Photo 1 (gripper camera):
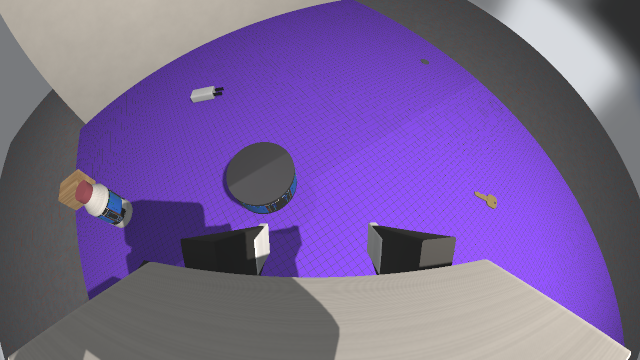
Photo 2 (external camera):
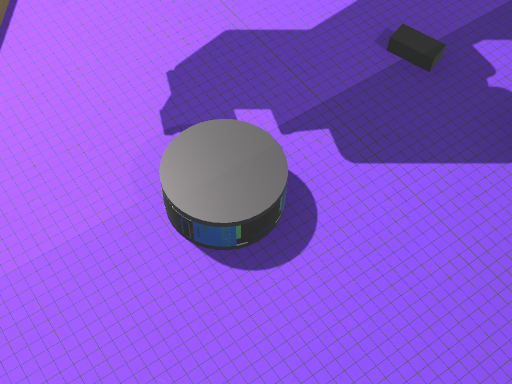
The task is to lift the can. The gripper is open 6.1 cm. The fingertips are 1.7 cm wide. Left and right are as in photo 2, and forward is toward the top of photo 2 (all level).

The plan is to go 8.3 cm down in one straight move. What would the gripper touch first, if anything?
Nothing
